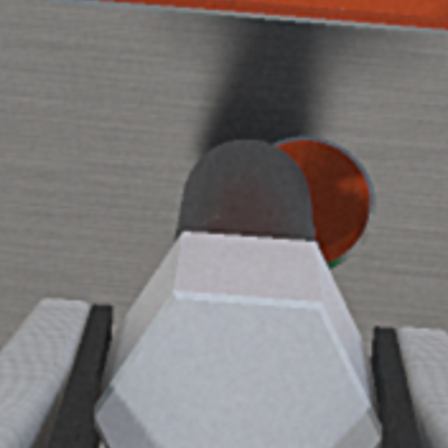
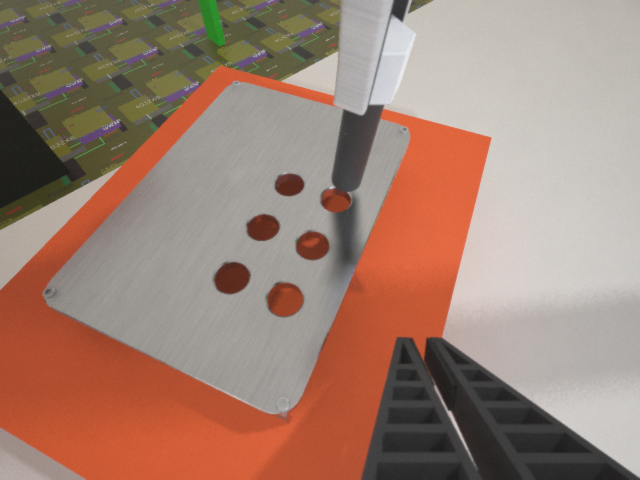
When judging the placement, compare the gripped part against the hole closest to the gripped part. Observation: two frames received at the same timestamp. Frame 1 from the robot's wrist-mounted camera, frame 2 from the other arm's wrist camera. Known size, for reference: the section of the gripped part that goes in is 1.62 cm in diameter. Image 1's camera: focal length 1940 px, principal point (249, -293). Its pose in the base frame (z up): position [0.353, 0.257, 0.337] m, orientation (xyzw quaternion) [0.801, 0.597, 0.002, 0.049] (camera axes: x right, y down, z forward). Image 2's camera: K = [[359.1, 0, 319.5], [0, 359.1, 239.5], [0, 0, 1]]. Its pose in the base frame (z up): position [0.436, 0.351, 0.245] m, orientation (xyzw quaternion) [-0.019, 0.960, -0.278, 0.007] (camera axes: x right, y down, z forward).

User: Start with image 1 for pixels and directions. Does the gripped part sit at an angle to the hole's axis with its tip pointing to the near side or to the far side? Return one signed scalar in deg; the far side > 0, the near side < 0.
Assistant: +6

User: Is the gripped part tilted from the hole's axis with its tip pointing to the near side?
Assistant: no

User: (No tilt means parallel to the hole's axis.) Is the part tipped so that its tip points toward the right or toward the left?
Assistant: Its tip points toward the left.

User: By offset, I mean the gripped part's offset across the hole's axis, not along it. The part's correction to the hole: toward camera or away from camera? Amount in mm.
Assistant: Away from camera, 2.1 mm.

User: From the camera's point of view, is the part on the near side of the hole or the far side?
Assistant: The near side.

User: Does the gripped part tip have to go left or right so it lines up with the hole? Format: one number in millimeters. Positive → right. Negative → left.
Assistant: +7.6

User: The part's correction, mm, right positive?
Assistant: 7.6 mm

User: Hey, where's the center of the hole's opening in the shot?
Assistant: (306, 204)

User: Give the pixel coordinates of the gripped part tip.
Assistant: (246, 201)

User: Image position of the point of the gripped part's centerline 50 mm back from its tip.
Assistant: (241, 317)

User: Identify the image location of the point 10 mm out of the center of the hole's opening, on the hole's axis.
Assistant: (303, 231)

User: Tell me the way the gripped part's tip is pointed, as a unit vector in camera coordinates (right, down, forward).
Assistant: [0.01, 0.02, 1.00]

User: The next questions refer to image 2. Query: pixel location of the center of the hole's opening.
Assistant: (335, 199)

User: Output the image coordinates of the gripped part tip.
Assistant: (345, 181)

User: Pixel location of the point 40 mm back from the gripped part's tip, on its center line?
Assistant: (359, 125)

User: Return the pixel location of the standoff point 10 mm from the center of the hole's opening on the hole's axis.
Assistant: (336, 187)

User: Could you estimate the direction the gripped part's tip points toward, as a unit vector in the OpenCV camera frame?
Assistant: [-0.08, 0.46, 0.88]

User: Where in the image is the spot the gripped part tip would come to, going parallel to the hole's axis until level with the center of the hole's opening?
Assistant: (345, 190)

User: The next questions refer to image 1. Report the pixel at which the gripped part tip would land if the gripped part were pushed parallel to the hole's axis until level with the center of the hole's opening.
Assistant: (249, 181)

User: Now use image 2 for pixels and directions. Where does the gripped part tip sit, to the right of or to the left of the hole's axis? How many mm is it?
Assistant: right, 4.7 mm

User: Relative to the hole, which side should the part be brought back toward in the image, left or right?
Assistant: Left

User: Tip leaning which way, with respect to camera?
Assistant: Away from the camera.

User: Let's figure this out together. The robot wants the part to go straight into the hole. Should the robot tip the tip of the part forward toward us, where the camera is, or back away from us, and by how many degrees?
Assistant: Forward toward us, 4 degrees.
